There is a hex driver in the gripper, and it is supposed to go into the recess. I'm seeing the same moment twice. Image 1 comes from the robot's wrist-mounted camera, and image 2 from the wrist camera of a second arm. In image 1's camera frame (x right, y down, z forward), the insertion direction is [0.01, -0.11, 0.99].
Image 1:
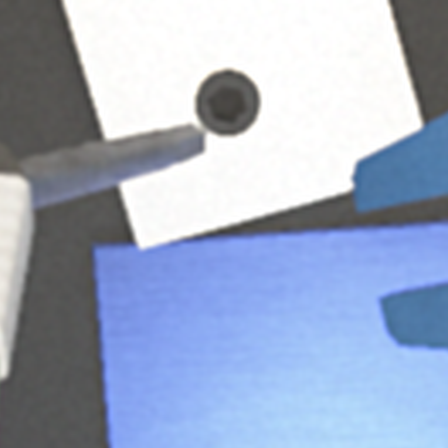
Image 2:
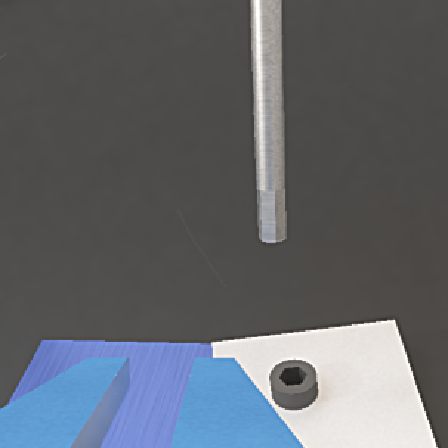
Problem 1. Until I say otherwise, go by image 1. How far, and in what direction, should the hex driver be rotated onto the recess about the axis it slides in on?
19.5 degrees counterclockwise
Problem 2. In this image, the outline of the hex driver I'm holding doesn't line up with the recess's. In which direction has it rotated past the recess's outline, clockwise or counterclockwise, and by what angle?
Clockwise, 19.5°.
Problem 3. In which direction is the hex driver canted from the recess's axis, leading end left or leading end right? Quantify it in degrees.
20.9 deg right
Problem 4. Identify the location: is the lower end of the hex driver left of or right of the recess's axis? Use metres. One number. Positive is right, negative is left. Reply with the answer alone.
-0.004
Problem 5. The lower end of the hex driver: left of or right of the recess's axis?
left
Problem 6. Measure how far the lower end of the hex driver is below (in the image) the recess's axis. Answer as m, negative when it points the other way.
0.002
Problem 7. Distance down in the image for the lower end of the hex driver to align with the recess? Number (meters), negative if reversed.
-0.002
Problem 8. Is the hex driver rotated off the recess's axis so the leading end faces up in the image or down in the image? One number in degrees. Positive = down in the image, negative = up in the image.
-0.5
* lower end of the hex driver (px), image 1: (191, 141)
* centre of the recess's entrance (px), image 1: (227, 104)
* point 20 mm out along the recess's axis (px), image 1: (223, 116)
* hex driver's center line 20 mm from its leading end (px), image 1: (124, 158)
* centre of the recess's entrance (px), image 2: (293, 376)
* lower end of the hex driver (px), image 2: (272, 239)
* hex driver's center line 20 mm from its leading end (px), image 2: (269, 133)
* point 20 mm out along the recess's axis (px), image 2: (285, 307)
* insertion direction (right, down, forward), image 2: [0.12, 0.75, 0.65]
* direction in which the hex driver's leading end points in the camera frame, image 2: [0.04, 0.94, 0.34]
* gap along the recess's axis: 0.034 m
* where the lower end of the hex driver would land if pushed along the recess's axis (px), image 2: (286, 362)
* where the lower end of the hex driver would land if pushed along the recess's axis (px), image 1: (202, 118)
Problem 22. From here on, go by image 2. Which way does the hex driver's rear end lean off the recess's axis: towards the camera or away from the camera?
away
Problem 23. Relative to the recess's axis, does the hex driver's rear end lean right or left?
right
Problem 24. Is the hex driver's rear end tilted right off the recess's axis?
yes
